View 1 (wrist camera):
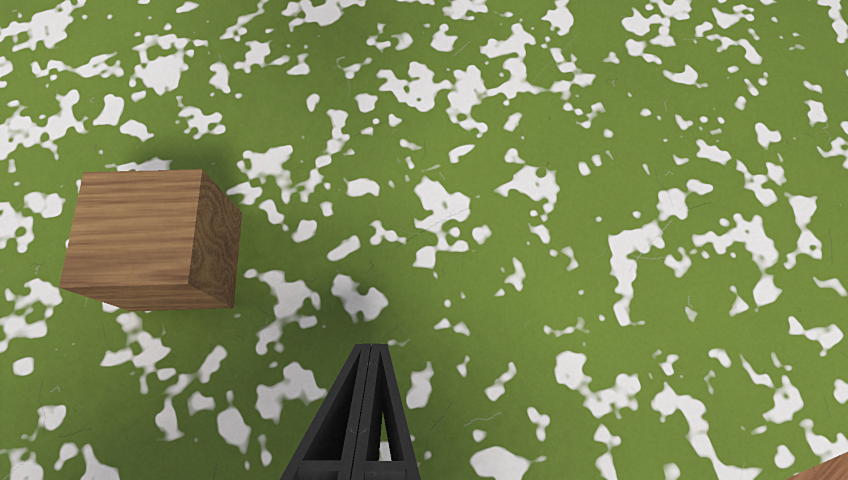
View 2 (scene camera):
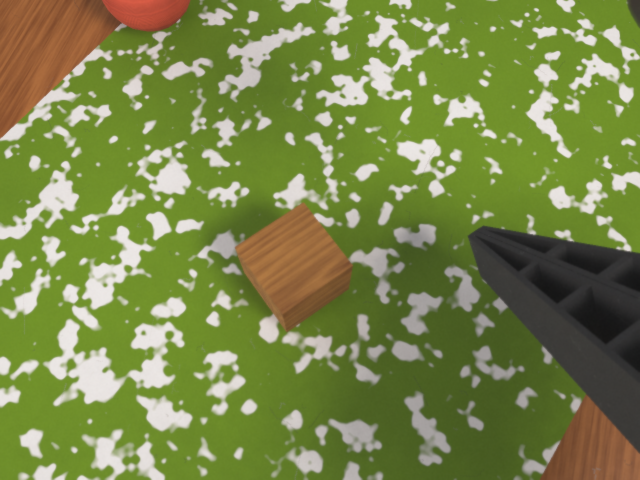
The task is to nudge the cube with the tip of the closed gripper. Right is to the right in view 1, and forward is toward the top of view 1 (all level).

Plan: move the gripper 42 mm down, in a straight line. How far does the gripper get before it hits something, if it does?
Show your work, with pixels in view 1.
Path of the gripper's tip: [373, 375] to [386, 384]
Height above the table: 21 mm to -21 mm
After 16 mm, a finger hits the table at [380, 405].
Answer: About 16 mm

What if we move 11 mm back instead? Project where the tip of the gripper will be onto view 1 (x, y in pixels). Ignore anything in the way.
[371, 428]
